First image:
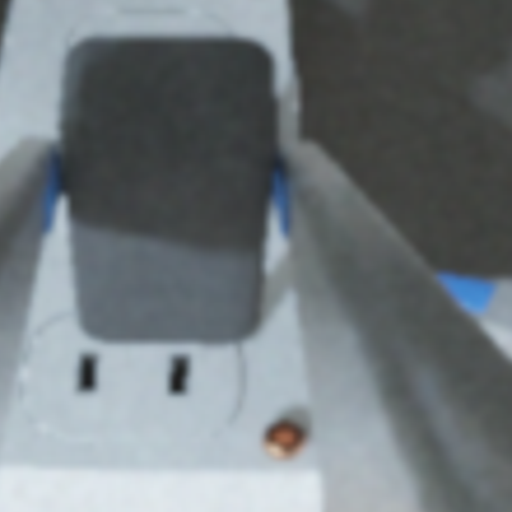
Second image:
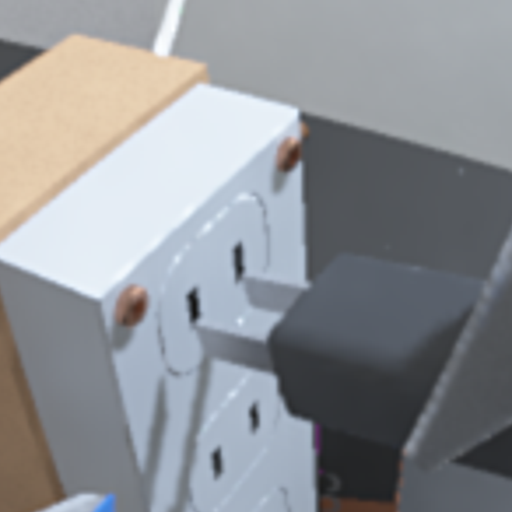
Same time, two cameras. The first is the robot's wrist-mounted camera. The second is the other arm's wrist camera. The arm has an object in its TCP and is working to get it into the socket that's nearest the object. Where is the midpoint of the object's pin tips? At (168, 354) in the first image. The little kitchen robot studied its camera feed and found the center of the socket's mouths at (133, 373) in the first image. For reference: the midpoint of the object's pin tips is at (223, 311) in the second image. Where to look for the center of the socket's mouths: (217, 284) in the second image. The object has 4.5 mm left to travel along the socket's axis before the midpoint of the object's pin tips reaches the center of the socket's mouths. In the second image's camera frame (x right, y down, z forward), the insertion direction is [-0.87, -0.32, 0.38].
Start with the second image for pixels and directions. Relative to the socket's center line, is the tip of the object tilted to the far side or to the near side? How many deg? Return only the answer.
far side, 8°
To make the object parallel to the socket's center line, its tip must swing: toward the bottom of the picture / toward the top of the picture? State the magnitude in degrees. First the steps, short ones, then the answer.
Tip at (223, 311)
30 mm back along its center line: (396, 352)
If it were straight, that would be at (399, 378)
The difference has a component of 23.2 px toward the top of the picture
At about 7.12 px/mm, that's 23.2 / 7.12 = 3.3 mm
Its back end leans asin(3.3 / 30) = 6° that way, so its tip points toward the bottom of the picture
=> up, 6°
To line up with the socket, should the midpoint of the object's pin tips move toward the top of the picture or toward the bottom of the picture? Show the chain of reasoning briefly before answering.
Tip at (223, 311), socket at (217, 284)
Gap along the axis ≈ 4.5 mm
Pushed straight in, it lands at (199, 302)
Its miss has a component of 22.5 px toward the bottom of the picture
Scale that way ≈ 6.37 px/mm
Offset = 22.5 / 6.37 = 3.5 mm
=> up
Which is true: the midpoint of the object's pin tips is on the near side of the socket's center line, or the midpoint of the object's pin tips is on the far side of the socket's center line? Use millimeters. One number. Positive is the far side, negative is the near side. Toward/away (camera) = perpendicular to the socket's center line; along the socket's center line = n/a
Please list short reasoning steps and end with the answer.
The second image: tip at (223, 311), socket at (217, 284)
The first image: tip at (168, 354), socket at (133, 373)
Let g be the gap along the axis, d the offset away from the second image's camera, and s the offset downward in the second image
s ≈ 3.5 mm
In the second image it looks 2.3 mm out along the axis: 0.88 g + 0.47 d - 0.01 s = 2.3
In the first image it looks 4.9 mm across the axis (right is positive): -0.62 d + 0.79 s = 4.9
Solving: g = 4.5 mm, d = -3.4 mm
=> -3.4
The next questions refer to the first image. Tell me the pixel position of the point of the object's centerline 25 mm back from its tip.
(169, 253)
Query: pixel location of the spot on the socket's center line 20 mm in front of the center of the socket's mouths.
(130, 277)
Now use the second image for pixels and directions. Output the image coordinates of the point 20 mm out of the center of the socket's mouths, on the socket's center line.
(327, 325)
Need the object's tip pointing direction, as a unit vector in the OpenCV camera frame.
[-0.85, -0.20, 0.49]
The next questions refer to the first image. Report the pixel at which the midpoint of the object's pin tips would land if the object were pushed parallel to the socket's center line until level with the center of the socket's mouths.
(168, 374)
